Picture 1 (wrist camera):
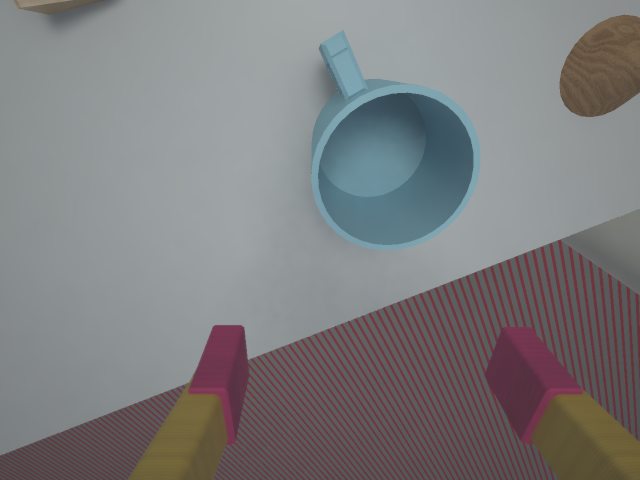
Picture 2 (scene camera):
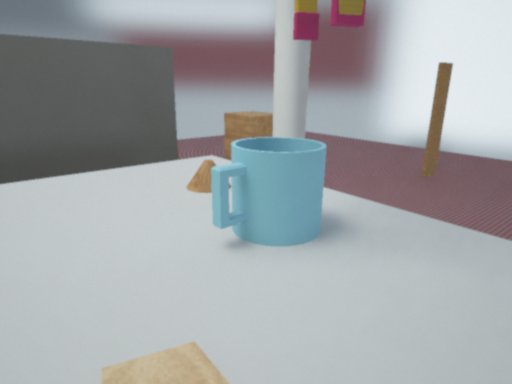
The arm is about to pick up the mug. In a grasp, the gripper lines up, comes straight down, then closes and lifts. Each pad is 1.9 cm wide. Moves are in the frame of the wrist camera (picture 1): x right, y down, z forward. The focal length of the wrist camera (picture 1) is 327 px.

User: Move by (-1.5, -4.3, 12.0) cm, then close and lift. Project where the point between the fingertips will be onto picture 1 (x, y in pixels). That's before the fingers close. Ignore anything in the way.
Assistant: (321, 227)

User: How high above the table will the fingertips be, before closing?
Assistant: 4.8 cm

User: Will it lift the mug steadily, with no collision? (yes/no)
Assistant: no
